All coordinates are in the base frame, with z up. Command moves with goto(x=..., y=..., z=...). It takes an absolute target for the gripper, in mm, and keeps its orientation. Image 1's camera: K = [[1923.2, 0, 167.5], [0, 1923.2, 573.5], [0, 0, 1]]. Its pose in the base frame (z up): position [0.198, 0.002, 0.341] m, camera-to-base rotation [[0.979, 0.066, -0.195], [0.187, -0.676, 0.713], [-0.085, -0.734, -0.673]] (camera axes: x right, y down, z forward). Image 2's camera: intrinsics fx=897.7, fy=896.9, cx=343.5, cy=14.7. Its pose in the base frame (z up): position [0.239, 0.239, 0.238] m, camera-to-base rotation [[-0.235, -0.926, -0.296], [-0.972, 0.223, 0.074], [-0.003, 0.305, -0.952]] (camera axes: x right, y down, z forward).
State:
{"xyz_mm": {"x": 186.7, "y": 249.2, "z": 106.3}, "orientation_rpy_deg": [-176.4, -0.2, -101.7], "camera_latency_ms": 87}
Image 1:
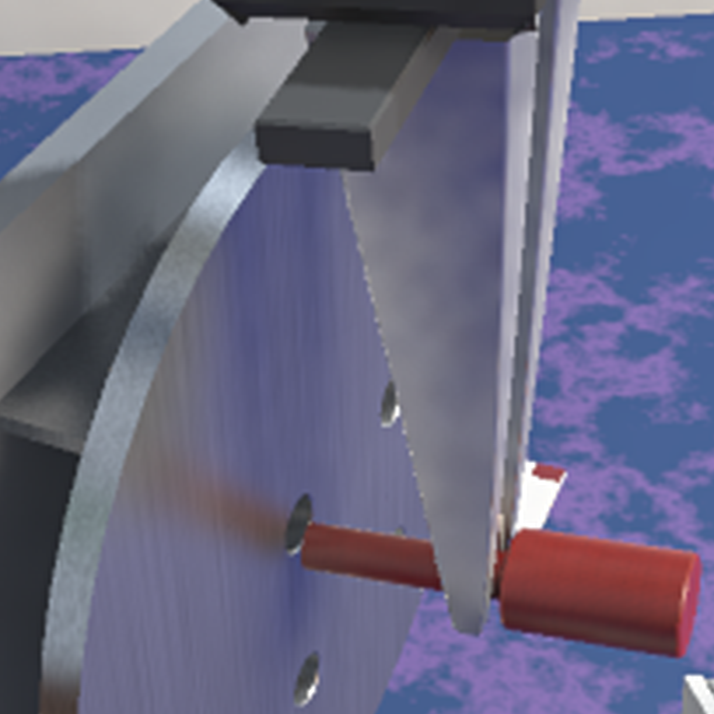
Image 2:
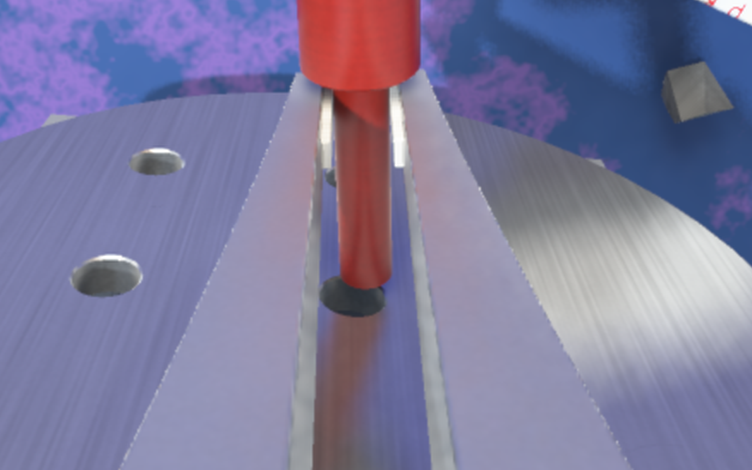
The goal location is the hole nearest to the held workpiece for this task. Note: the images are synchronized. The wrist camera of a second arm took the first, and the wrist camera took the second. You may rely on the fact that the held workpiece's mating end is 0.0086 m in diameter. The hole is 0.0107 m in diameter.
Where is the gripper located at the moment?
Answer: {"x": 186.7, "y": 249.2, "z": 106.3}
